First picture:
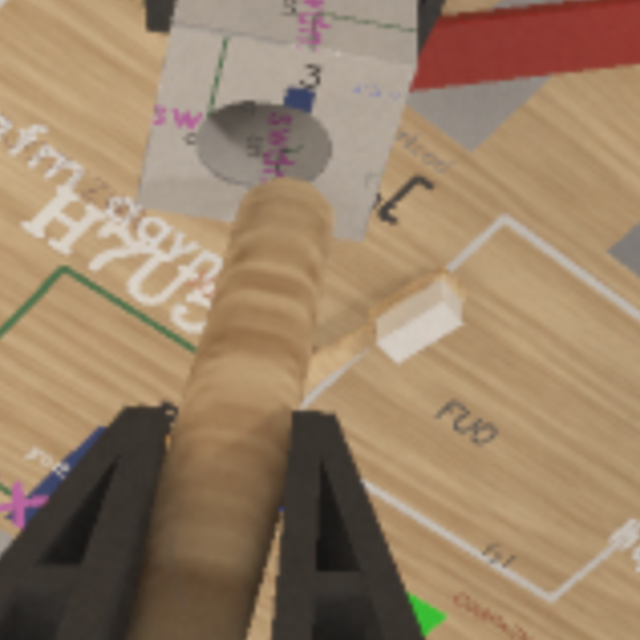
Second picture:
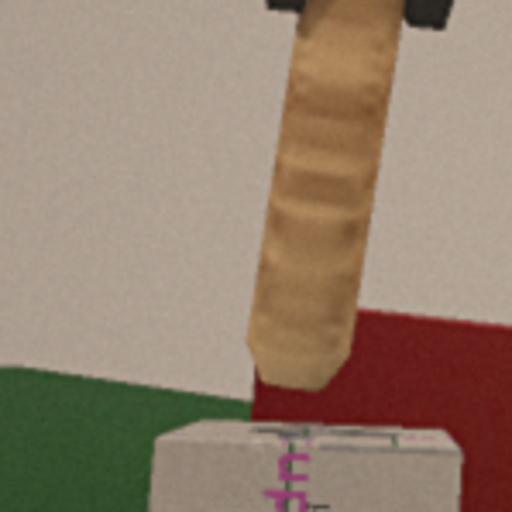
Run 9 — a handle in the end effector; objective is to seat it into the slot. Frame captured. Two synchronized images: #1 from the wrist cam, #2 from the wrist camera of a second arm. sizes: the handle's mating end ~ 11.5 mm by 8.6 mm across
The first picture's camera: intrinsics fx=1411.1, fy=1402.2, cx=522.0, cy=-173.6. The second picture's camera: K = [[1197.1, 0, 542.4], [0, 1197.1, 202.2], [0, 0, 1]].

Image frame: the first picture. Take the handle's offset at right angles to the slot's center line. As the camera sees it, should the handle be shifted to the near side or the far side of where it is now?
the near side

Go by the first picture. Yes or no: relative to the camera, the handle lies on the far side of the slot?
Yes

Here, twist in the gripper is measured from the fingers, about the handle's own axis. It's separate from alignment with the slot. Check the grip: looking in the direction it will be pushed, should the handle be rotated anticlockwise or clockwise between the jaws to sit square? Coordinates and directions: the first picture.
It should be rotated anticlockwise between the jaws.

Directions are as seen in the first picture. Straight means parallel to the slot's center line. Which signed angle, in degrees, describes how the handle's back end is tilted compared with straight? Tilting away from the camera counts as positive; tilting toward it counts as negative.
-8.9°

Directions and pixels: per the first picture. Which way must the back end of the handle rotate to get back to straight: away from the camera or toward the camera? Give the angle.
Away from the camera, 8.9°

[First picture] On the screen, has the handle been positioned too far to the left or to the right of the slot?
It has been positioned too far to the right.

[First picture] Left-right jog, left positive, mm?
4.0 mm

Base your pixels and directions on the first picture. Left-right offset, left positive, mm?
-4.0 mm

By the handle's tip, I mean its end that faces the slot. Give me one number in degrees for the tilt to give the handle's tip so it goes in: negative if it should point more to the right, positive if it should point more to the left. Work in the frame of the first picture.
+4.3°
